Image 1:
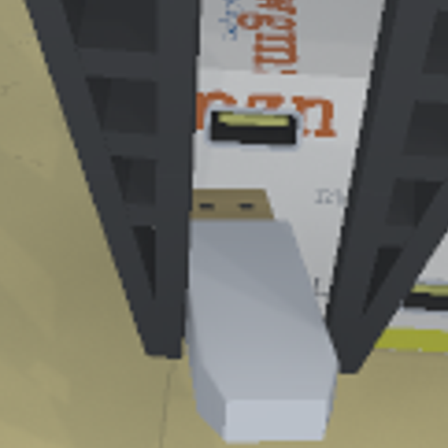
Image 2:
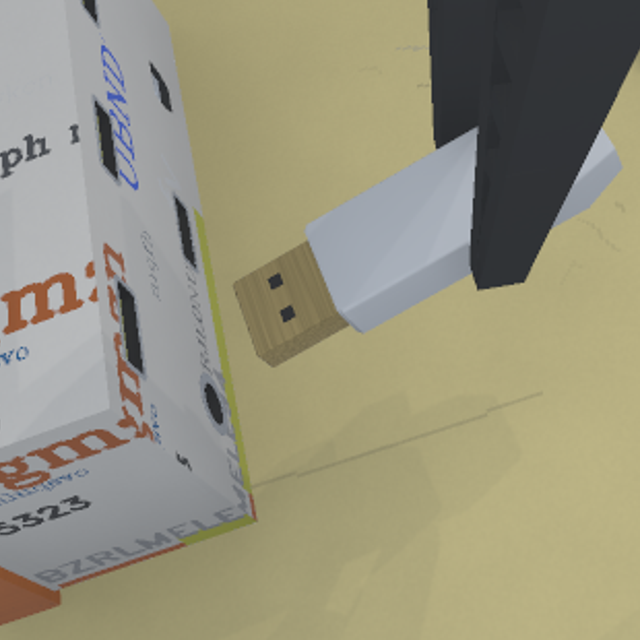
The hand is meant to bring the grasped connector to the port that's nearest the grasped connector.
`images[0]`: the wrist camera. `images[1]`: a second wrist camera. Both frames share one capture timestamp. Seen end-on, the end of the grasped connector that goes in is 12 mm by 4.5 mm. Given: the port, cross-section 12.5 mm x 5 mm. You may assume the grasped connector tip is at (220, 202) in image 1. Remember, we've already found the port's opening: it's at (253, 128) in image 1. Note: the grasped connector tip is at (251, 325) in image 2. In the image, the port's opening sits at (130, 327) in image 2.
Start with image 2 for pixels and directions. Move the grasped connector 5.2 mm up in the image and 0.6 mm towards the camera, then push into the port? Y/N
No. Swing the grasped connector's tail end 10 deg down in the image, pivoting on its leading end. Then make that move, and guide it straight in.

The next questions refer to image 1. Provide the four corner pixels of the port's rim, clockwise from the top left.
(211, 110), (298, 115), (295, 146), (208, 141)

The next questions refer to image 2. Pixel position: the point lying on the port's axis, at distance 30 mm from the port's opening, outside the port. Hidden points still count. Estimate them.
(343, 249)

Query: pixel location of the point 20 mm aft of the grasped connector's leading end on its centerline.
(384, 250)

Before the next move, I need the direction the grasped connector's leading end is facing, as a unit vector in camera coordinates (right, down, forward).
[-0.86, 0.49, 0.12]

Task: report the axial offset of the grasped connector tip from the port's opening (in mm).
15.2

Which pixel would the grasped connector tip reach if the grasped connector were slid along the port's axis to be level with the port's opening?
(145, 364)

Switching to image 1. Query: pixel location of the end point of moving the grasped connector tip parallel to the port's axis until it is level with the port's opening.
(223, 147)
